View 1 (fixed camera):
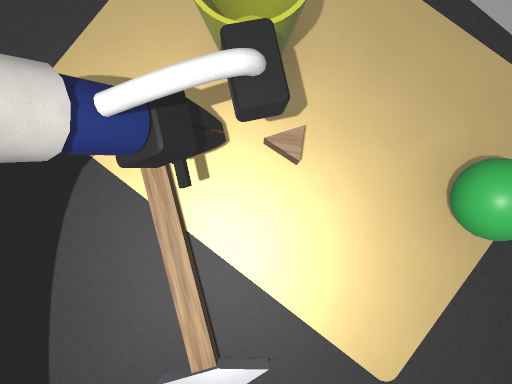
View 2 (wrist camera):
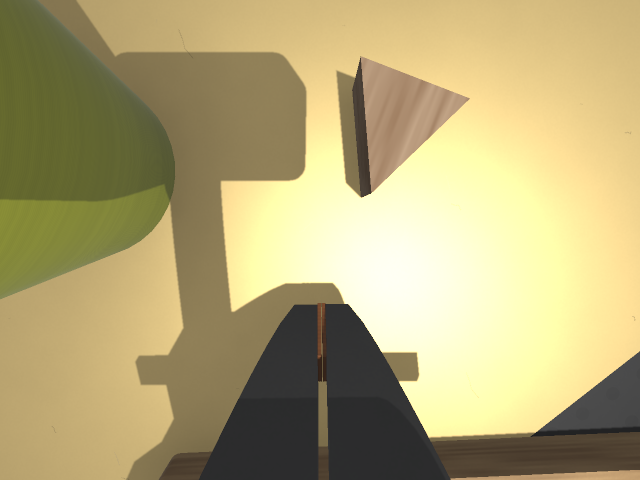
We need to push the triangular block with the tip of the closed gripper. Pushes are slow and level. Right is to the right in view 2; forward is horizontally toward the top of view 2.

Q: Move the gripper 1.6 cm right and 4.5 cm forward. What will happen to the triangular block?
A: It slides along with almost no turn.

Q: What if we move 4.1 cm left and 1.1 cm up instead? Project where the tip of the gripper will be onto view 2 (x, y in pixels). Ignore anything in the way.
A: (178, 326)
